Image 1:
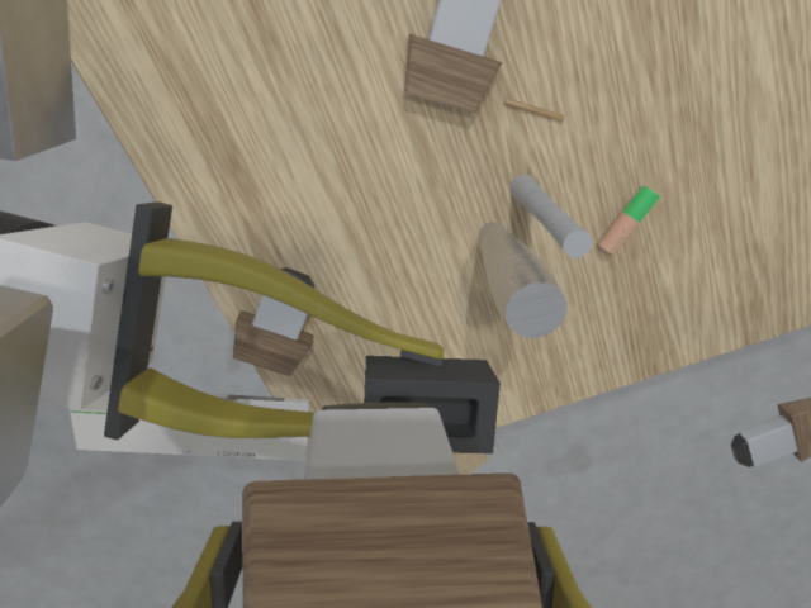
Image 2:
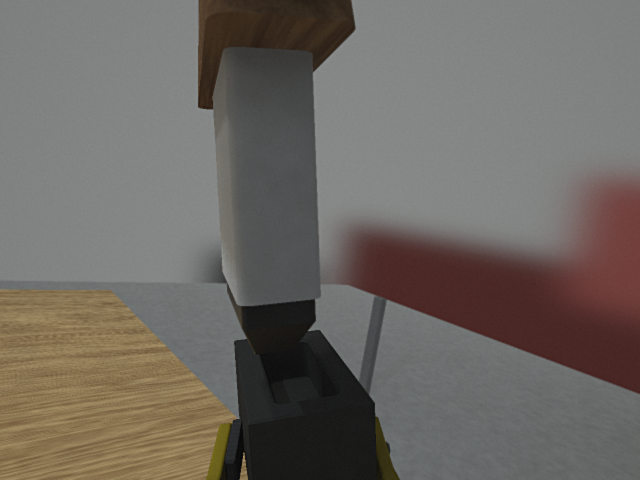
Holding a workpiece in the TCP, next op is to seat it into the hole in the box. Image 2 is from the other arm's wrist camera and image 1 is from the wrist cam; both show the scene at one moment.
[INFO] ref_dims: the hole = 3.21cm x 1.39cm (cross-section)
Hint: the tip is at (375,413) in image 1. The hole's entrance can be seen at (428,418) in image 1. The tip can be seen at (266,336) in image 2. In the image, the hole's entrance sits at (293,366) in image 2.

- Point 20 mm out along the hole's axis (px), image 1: (435,448)
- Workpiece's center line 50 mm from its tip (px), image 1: (384,521)
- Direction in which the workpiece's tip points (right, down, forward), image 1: [-0.09, -0.24, 0.97]
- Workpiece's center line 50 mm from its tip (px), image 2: (253,70)
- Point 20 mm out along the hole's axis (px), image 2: (289,286)
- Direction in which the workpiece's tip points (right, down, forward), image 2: [0.04, 0.99, 0.09]
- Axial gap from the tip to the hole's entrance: 15.1 mm
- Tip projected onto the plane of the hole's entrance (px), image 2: (270,409)
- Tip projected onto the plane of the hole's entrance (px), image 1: (374,393)

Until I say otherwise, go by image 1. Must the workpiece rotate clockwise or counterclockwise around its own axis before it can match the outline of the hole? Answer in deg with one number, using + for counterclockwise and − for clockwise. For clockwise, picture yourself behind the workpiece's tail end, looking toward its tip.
-2

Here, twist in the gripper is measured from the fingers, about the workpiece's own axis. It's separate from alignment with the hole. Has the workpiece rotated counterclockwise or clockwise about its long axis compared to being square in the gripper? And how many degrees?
0°

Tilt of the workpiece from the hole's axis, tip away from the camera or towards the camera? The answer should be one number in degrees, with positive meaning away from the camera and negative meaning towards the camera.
-1

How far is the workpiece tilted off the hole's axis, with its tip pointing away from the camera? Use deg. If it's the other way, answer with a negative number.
-1

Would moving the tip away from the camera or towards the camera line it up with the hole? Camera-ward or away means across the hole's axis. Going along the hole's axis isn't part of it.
Away

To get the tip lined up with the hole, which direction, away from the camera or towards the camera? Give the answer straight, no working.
Away

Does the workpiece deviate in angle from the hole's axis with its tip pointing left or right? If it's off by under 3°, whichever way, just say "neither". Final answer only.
neither

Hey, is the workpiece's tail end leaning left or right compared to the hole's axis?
Right
